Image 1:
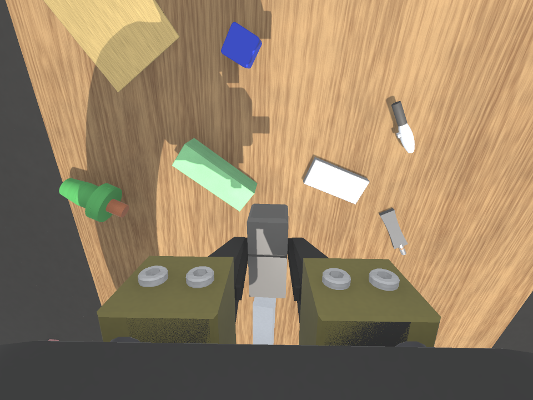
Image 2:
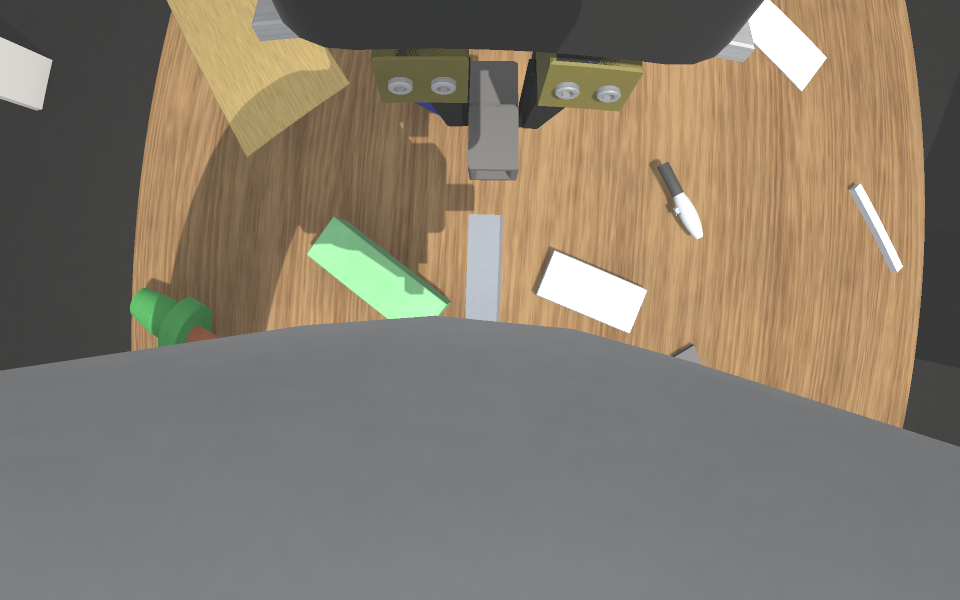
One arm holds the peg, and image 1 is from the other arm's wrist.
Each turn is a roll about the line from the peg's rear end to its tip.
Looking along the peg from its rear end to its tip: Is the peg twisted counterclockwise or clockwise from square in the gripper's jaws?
counterclockwise
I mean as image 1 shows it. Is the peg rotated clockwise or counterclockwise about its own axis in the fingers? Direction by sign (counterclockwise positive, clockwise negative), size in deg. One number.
-7
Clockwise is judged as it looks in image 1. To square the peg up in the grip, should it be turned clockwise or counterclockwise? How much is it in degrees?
counterclockwise, 7°
